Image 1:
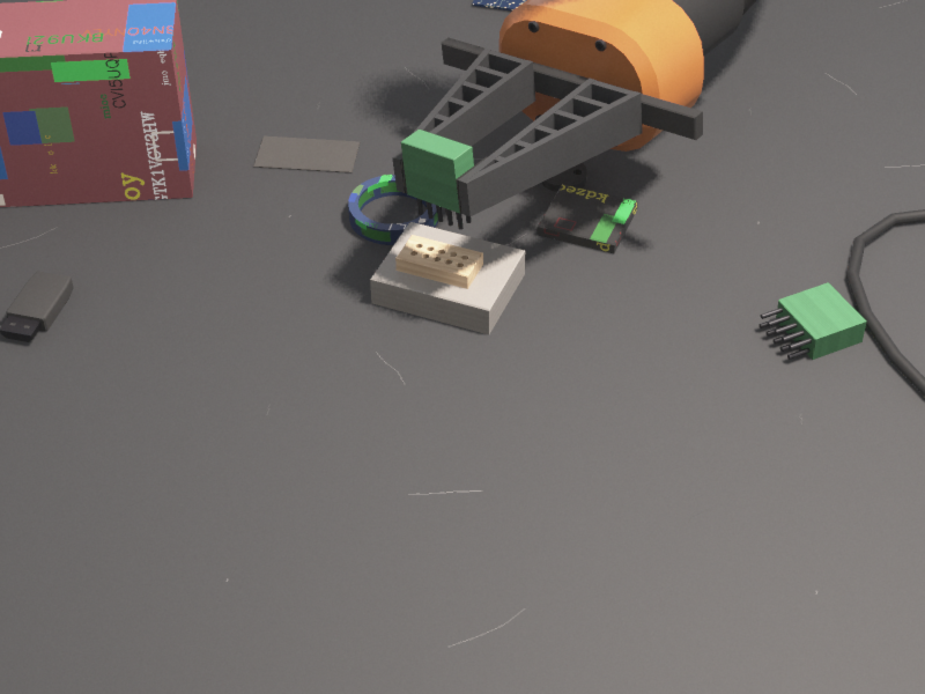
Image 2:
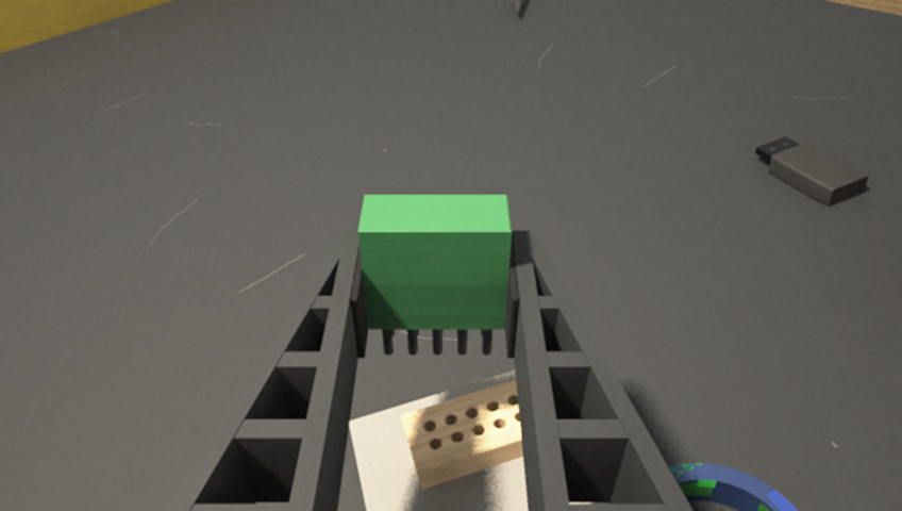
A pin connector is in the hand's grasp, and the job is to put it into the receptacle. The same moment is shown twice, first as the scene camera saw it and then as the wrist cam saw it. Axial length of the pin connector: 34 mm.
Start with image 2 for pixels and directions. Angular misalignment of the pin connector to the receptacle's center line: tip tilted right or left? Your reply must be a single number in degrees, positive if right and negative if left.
-6.8
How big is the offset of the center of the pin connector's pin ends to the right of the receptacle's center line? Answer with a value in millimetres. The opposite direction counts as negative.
-5.1
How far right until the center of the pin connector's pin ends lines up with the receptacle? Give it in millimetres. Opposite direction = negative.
5.1
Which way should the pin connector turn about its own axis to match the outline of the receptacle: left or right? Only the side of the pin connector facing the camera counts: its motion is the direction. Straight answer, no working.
Right
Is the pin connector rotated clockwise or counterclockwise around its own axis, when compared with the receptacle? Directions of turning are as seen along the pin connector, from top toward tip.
Clockwise
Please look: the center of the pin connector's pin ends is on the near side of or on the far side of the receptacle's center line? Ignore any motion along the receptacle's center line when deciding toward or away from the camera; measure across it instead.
Far side
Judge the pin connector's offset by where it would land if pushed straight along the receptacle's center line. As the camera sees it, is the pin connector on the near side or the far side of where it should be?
the far side
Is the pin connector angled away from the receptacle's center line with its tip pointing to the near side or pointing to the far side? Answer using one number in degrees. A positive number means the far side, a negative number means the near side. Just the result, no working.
1.7
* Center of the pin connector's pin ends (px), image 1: (444, 217)
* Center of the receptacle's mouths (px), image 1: (439, 254)
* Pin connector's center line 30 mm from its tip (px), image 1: (437, 152)
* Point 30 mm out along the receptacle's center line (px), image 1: (438, 196)
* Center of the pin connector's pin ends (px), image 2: (437, 342)
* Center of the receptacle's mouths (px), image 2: (475, 420)
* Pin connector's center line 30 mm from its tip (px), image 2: (435, 229)
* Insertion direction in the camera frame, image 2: [0.12, 0.77, 0.62]
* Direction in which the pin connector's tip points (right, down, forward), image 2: [0.00, 0.77, 0.64]
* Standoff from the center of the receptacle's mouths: 23.6 mm
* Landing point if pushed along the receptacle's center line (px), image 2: (451, 412)
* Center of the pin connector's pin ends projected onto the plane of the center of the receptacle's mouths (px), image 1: (445, 263)
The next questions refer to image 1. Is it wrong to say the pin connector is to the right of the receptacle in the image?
No
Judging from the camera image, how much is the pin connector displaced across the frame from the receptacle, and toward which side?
2.5 mm toward the right
